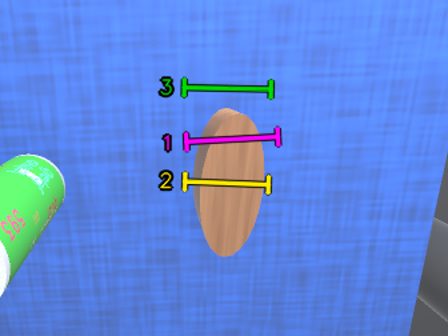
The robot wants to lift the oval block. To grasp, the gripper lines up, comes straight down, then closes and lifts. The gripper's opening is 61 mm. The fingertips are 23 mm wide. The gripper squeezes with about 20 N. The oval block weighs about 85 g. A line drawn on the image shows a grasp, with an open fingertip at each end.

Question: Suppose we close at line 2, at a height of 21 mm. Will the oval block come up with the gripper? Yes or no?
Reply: Yes
